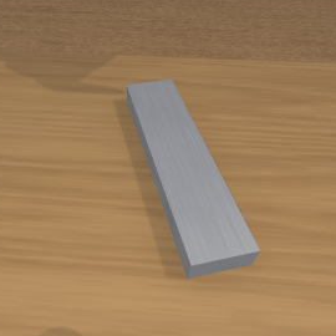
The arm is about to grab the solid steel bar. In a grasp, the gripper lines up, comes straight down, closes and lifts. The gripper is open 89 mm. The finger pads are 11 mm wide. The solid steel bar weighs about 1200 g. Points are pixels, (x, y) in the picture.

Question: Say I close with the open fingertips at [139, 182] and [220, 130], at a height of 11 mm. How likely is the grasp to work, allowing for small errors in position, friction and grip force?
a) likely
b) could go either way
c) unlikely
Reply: b
